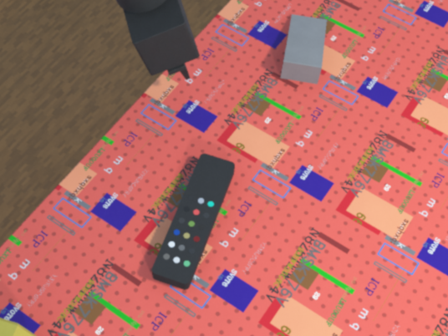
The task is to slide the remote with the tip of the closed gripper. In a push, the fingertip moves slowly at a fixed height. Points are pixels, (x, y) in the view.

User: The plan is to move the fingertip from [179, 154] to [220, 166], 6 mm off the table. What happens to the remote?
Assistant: It slides, and turns clockwise by about 15° (seen from above).
